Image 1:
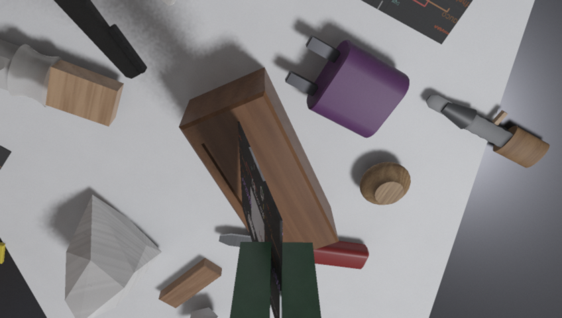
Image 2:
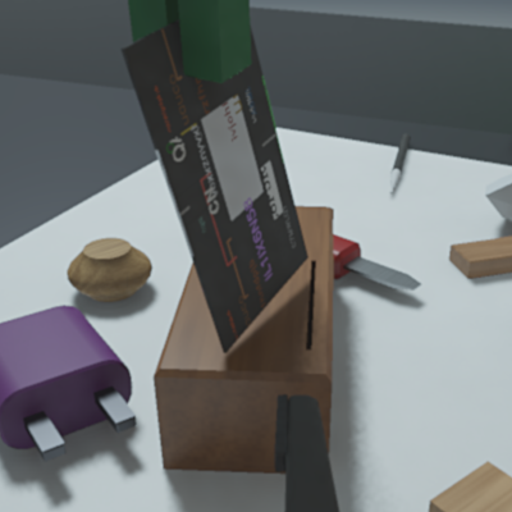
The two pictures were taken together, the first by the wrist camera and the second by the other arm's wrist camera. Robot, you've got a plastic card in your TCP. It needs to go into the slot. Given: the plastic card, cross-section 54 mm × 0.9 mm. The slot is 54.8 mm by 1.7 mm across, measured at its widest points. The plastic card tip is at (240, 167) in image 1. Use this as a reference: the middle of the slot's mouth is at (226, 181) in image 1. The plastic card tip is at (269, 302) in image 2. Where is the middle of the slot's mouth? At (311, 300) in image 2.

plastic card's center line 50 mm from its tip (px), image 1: (259, 221)
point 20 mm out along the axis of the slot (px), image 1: (223, 204)
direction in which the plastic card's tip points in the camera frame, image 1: [-0.26, -0.44, 0.86]
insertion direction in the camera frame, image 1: [-0.04, -0.54, 0.84]
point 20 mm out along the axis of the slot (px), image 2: (312, 244)
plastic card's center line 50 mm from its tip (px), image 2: (225, 149)
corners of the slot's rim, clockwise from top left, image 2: (311, 261), (316, 261), (311, 348), (305, 348)
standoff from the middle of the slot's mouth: 3 mm
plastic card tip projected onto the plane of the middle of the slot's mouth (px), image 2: (269, 311)
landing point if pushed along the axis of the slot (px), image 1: (241, 163)
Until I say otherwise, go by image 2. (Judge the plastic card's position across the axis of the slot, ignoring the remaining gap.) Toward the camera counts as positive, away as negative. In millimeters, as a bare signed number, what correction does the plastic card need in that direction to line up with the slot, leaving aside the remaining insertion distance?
-7
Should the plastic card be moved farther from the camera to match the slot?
Yes
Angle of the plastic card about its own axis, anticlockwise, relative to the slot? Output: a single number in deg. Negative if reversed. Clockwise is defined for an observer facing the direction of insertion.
-24
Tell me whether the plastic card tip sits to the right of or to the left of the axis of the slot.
left
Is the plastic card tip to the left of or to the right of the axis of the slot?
left
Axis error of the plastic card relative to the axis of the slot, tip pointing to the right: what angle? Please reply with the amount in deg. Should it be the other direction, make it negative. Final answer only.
14
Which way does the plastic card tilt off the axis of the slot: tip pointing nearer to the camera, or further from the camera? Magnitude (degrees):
0°
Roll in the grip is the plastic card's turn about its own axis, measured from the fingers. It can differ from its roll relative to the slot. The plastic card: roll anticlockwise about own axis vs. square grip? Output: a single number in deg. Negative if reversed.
1
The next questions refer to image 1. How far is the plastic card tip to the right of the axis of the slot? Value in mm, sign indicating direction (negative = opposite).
7
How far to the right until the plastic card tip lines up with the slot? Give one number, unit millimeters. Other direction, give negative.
-7
